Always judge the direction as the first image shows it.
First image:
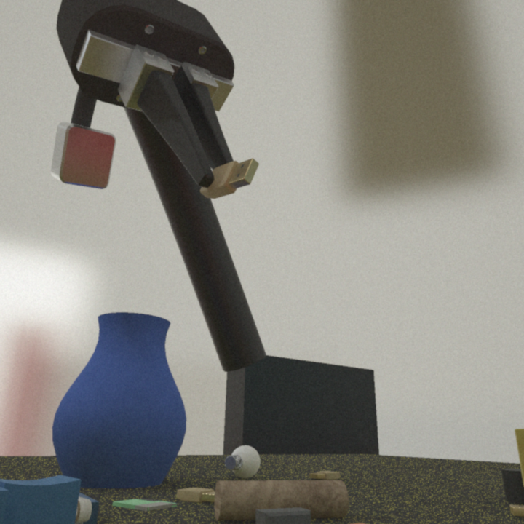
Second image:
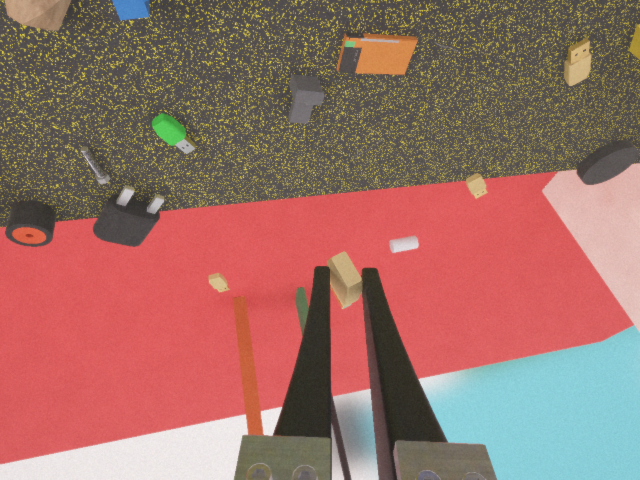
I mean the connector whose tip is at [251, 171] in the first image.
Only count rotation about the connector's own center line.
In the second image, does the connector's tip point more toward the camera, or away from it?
away

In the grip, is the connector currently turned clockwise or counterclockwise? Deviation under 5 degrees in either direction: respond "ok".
clockwise
